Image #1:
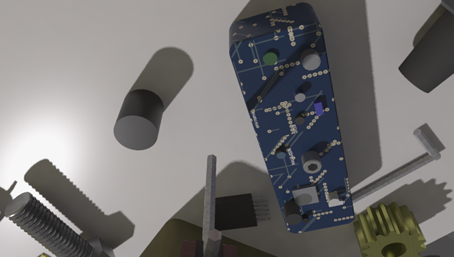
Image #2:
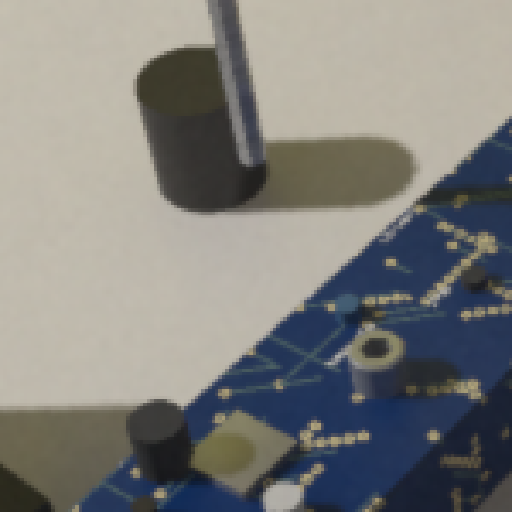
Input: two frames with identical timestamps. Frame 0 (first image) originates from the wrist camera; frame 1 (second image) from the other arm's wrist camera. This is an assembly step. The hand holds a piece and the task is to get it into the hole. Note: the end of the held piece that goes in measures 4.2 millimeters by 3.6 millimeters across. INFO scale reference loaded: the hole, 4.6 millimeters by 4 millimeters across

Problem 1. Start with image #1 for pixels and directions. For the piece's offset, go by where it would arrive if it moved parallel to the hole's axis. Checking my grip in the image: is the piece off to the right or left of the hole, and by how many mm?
Left, 41 mm

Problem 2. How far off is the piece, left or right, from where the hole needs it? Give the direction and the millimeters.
41 mm left

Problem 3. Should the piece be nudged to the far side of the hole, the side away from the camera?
Yes

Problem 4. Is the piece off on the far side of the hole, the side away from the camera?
No

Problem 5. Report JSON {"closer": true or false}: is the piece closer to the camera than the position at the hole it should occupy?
{"closer": true}
